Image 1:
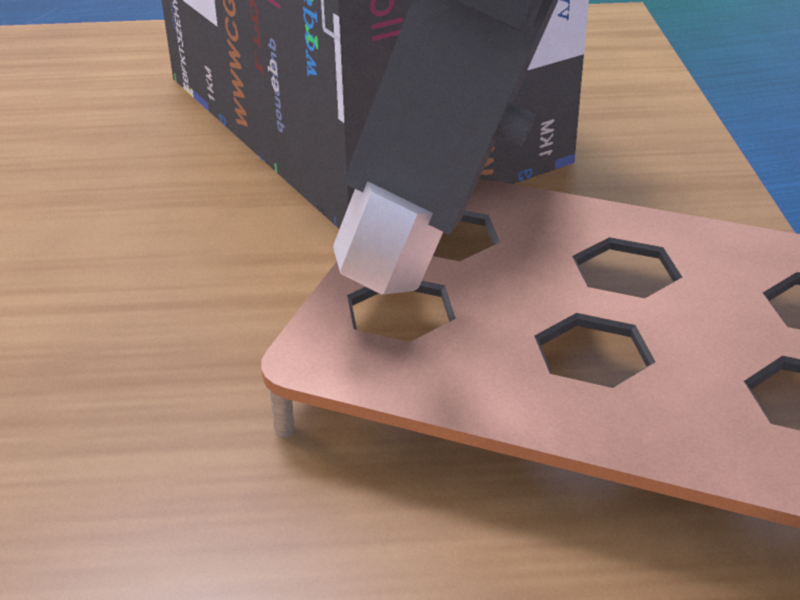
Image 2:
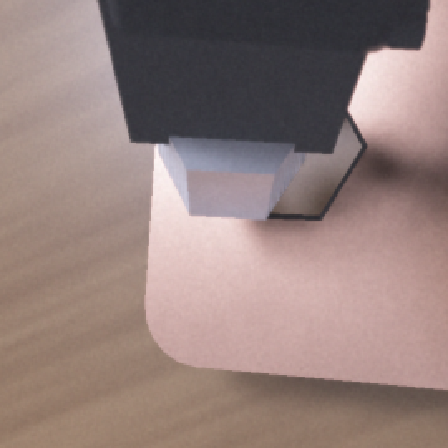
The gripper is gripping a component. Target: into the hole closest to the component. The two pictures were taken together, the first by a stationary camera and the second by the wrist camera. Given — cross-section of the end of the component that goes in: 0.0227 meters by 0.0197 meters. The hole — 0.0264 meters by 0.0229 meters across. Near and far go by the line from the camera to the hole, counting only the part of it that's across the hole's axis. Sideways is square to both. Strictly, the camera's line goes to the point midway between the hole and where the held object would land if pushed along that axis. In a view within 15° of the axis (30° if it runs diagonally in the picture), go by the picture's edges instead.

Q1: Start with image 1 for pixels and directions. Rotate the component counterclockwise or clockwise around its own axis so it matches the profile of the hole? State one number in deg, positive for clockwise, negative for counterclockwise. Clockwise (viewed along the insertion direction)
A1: 2
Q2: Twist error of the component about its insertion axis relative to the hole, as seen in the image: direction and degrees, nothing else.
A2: counterclockwise 2°
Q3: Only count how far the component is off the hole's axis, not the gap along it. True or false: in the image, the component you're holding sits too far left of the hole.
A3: True
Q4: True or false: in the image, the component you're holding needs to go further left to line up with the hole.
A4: False
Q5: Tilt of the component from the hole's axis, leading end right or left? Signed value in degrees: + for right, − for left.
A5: -22
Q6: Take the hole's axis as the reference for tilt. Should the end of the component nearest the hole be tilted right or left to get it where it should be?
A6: right
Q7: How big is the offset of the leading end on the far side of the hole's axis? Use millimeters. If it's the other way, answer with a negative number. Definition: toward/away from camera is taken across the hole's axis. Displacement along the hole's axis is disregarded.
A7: -1.9
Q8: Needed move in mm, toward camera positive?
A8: -1.9 mm
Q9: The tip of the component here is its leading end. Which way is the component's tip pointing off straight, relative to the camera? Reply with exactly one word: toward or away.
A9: toward
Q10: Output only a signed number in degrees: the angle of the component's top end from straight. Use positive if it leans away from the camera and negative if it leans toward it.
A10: 6
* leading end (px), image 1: [374, 270]
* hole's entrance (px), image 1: [400, 306]
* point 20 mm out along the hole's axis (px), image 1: [399, 237]
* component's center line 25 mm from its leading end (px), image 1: [411, 178]
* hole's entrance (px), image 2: [282, 144]
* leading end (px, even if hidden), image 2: [231, 159]
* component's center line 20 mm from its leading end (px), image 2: [234, 107]
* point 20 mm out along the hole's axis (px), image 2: [248, 125]
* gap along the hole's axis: 12.2 mm
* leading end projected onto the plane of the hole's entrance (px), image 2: [253, 168]
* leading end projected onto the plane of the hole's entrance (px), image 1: [375, 311]
